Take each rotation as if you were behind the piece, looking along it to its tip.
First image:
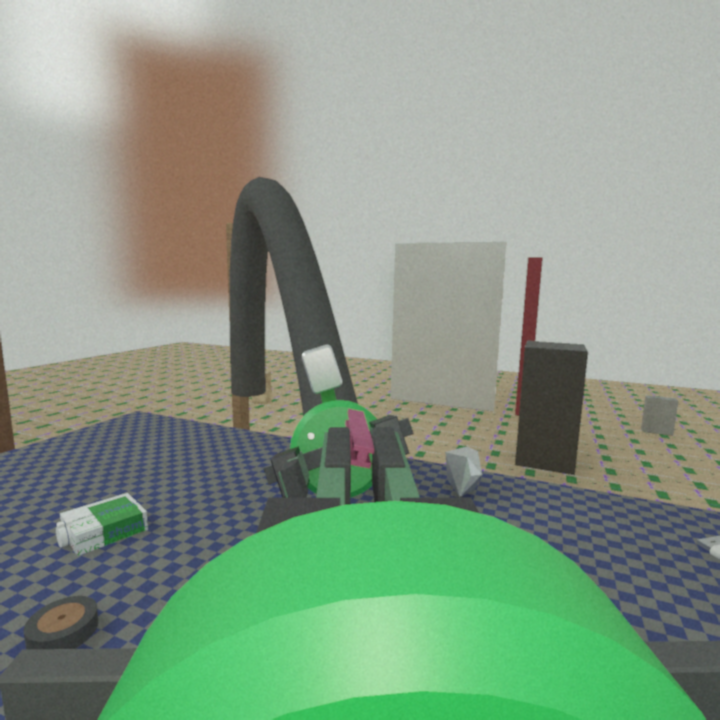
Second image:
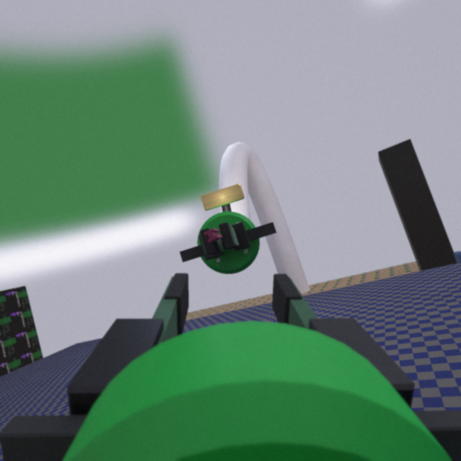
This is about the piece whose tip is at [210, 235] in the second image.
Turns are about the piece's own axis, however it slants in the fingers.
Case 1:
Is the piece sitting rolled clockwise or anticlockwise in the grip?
Clockwise
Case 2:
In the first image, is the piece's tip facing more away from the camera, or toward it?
Away
